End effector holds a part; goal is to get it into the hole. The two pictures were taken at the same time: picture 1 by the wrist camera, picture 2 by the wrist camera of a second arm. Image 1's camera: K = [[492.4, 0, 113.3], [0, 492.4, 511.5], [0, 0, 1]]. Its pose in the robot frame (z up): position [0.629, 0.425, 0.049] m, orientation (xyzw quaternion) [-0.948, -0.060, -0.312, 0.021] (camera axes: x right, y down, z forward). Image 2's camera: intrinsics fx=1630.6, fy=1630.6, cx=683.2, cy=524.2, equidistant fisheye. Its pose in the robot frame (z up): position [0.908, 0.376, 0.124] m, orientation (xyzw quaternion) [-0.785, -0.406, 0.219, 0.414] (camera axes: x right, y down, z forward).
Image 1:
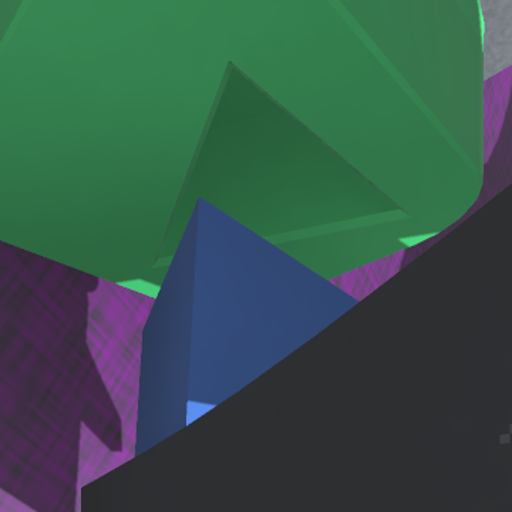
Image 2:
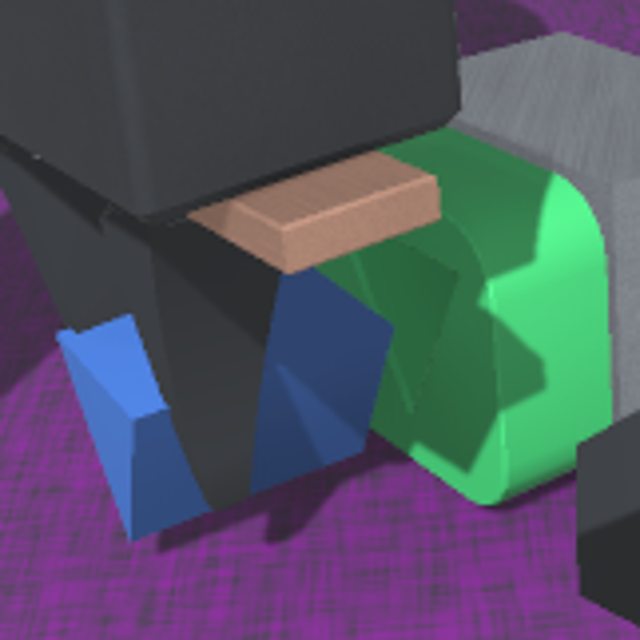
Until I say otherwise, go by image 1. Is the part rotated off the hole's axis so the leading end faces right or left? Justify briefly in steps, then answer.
Leading end at (232, 288)
10 mm back along its center line: (229, 354)
If it were straight, that would be at (231, 355)
The difference has a component of 2.6 px left
At about 6.95 px/mm, that's 2.6 / 6.95 = 0.4 mm
Its rear end leans asin(0.4 / 10) = 2° that way, so its leading end points right
So: right
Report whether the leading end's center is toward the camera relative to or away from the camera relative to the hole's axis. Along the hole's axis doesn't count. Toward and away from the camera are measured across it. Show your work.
Image 1: leading end at (232, 288), hole at (259, 202)
Image 2: leading end at (348, 344), hole at (398, 299)
Let g be the gap along the axis, d the offset away from image 1's camera, and s the offset to the right in image 1
s ≈ -3.6 mm
In image 1 it looks 10.4 mm out along the axis: 0.85 g + 0.53 d + 0.01 s = 10.4
In image 2 it looks 4.2 mm across the axis (down is positive): 0.93 d - 0.38 s = 4.2
Solving: g = 10.4 mm, d = 3.0 mm
So: away
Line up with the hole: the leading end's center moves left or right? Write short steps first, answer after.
Leading end at (232, 288), hole at (259, 202)
Gap along the axis ≈ 10.4 mm
Pushed straight in, it lands at (233, 219)
Its miss has a component of 25.8 px left
Scale that way ≈ 7.19 px/mm
Offset = 25.8 / 7.19 = 3.6 mm
So: right
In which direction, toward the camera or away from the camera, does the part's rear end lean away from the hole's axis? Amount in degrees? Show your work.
If it were straight, the part would be seen about 65° from end-on
It's seen about 63° from end-on
Its rear end leans 65 - 63 = 2° toward the camera, so its leading end points away from the camera
So: toward, 2°
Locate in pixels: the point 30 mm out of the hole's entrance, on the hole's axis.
(256, 414)
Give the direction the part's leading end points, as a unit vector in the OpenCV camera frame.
[0.06, -1.00, 0.05]
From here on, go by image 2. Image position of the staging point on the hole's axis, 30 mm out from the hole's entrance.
(240, 358)
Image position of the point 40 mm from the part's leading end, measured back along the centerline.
(127, 424)
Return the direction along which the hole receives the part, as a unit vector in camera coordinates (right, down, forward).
[0.75, -0.37, 0.54]
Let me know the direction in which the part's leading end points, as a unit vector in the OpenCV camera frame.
[0.79, -0.35, 0.50]
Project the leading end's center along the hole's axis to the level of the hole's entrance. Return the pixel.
(401, 324)
